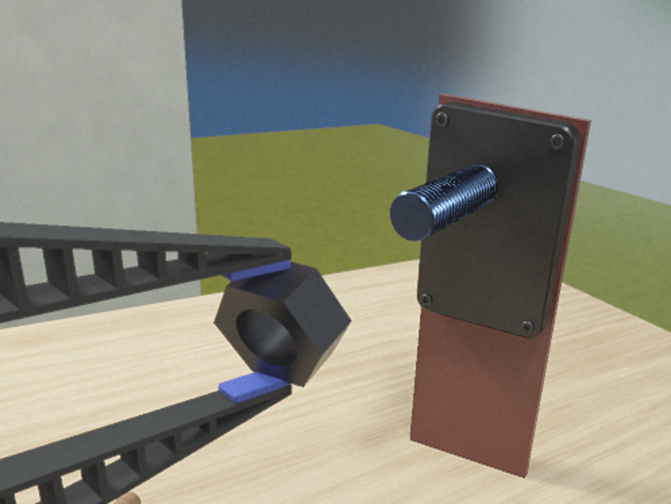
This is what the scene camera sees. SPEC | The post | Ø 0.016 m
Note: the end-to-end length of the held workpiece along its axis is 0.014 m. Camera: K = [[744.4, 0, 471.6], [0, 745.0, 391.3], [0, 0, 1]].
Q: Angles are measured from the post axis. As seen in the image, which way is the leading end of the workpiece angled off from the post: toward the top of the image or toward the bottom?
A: top

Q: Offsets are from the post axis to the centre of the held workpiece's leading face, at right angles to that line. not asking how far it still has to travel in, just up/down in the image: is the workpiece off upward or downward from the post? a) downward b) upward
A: a

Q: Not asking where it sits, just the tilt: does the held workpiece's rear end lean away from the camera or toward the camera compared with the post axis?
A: Away

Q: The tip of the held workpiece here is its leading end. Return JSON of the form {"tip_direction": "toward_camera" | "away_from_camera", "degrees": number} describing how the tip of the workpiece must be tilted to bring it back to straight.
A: {"tip_direction": "away_from_camera", "degrees": 10}
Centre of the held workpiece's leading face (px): (299, 304)
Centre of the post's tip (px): (410, 217)
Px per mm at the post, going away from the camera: 2.8
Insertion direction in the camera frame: [0.39, -0.40, 0.83]
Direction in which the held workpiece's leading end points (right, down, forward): [0.40, -0.65, 0.65]
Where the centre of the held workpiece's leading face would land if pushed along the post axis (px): (419, 240)
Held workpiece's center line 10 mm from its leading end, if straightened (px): (273, 318)
